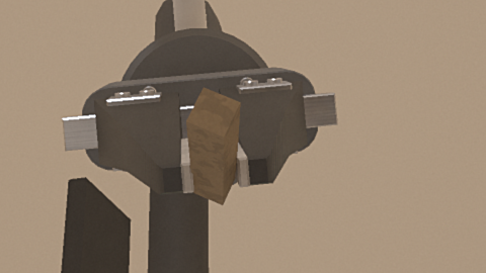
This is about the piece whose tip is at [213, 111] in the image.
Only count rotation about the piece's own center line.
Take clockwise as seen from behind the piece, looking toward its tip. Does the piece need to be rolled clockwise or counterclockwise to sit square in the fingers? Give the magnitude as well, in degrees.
30° clockwise
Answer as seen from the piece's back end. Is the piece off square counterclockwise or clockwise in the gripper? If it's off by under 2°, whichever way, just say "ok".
counterclockwise
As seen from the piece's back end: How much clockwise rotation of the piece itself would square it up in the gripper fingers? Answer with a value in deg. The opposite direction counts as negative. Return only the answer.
30
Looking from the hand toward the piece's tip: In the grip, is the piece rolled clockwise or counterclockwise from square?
counterclockwise
